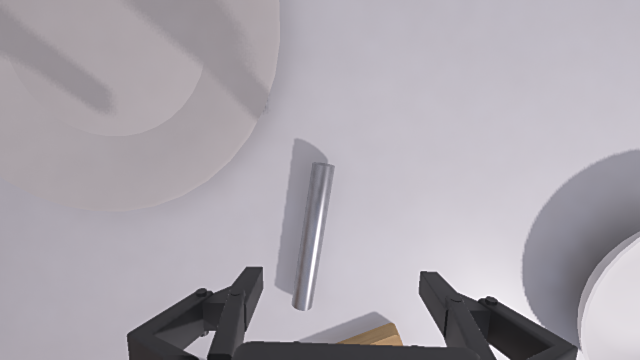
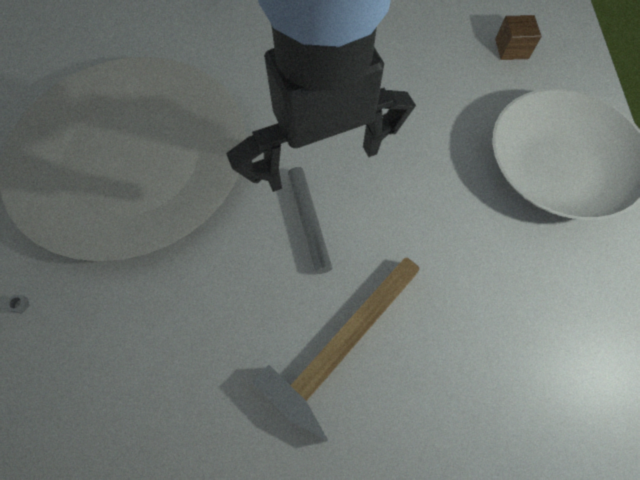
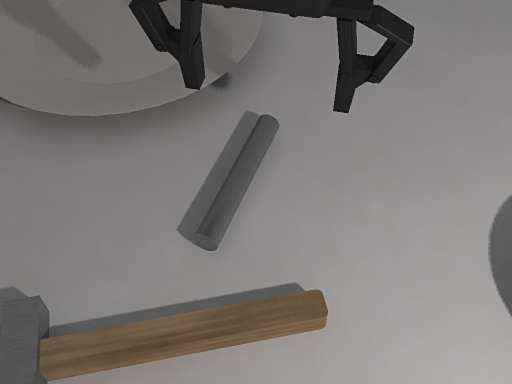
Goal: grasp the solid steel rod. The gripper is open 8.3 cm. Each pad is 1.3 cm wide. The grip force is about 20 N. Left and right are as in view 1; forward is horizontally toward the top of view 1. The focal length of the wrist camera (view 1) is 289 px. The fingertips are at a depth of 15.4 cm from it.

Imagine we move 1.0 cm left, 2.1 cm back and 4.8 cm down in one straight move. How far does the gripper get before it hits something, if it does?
All the way

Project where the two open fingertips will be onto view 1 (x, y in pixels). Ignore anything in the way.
(264, 271) and (381, 274)

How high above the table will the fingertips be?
3.9 cm

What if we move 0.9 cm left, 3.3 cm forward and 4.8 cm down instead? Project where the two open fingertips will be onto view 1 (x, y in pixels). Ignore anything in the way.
(262, 197) and (385, 199)

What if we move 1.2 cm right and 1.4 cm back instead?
(285, 303) and (439, 307)
